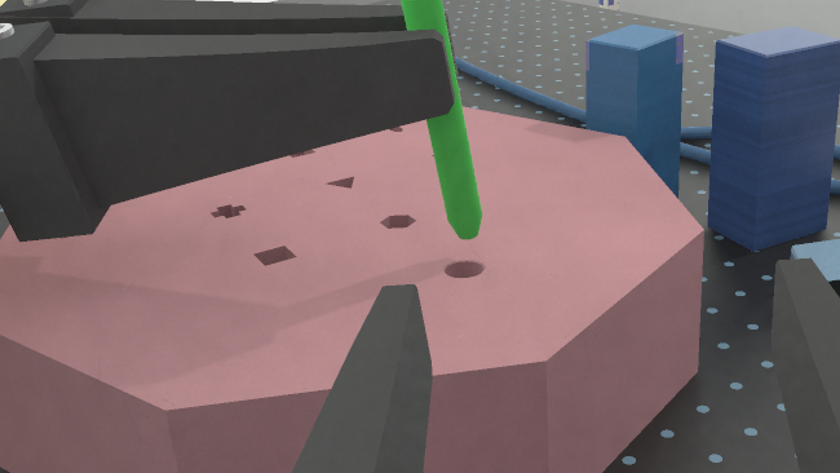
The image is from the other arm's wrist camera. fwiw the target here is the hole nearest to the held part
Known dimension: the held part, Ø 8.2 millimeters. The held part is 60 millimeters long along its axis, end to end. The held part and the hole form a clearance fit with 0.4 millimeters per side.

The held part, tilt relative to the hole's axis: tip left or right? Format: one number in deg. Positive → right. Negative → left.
+7
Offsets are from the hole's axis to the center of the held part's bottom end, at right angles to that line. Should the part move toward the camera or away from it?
toward
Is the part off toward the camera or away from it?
away
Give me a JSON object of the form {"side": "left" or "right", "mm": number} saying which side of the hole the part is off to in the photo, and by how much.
{"side": "right", "mm": 1}
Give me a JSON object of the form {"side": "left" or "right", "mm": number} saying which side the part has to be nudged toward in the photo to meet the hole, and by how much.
{"side": "left", "mm": 1}
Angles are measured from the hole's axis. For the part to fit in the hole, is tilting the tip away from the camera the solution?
No
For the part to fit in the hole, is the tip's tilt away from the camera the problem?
Yes
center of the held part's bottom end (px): [468, 234]
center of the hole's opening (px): [464, 268]
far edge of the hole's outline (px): [463, 260]
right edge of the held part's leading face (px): [478, 232]
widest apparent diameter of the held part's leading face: 21 px
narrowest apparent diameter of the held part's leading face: 11 px
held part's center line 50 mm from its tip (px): [428, 37]
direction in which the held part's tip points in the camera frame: [0.13, 0.82, 0.56]
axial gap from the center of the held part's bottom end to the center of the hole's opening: 6 mm
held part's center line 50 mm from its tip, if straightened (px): [455, 22]
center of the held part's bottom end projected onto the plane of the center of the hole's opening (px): [469, 256]
